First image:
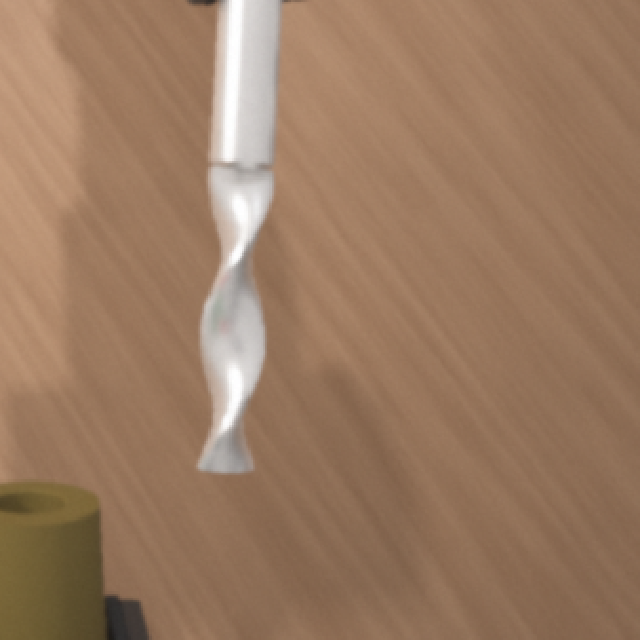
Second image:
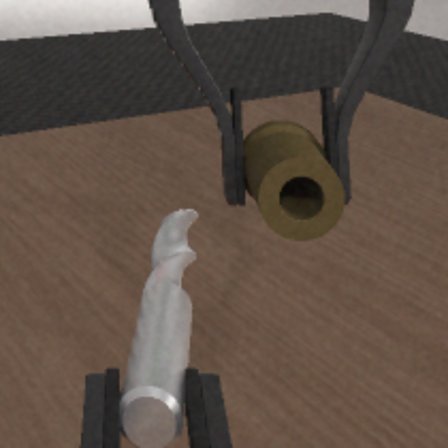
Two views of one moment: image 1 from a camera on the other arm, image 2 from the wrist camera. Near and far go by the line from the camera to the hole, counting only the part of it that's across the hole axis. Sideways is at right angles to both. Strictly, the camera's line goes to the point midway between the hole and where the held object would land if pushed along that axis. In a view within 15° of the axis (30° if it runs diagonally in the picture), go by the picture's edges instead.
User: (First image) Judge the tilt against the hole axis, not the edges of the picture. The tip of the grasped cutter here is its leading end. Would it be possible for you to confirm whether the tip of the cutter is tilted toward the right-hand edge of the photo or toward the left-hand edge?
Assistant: It is tilted toward the left-hand edge.

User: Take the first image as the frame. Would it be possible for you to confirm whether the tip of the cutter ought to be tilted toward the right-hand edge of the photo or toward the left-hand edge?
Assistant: It ought to be tilted toward the right-hand edge.

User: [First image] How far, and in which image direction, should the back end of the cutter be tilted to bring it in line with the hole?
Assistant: 7° to the left

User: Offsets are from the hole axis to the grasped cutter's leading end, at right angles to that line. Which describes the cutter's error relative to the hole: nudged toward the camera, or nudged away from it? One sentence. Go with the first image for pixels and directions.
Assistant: It's nudged away from the camera.

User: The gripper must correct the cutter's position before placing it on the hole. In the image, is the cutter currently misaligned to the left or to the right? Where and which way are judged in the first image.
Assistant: To the right
